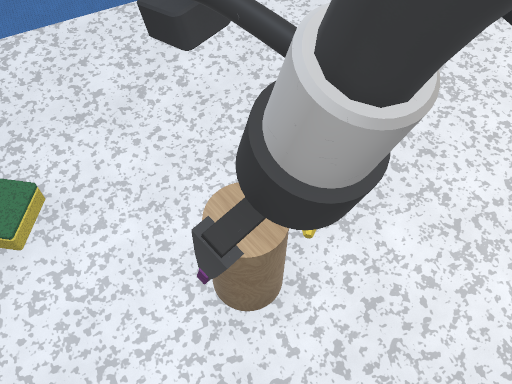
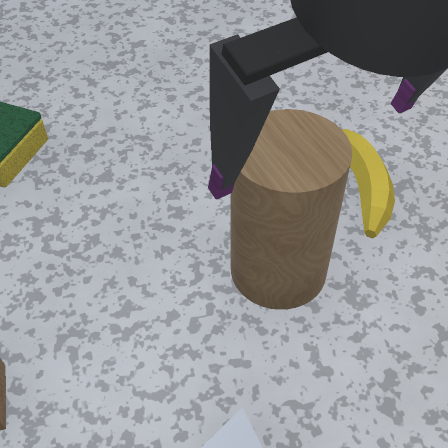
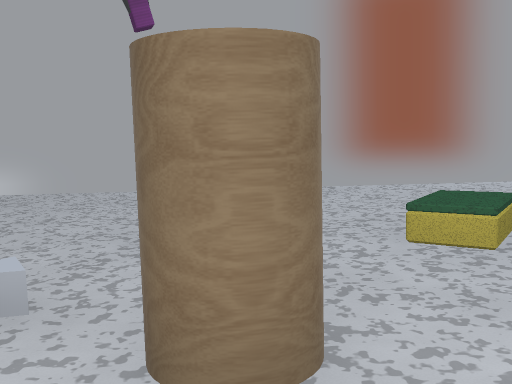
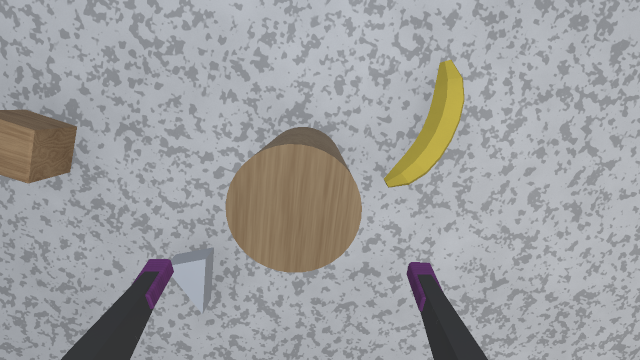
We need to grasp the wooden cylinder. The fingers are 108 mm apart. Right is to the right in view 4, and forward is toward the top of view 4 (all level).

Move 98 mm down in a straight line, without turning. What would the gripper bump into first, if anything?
Nothing
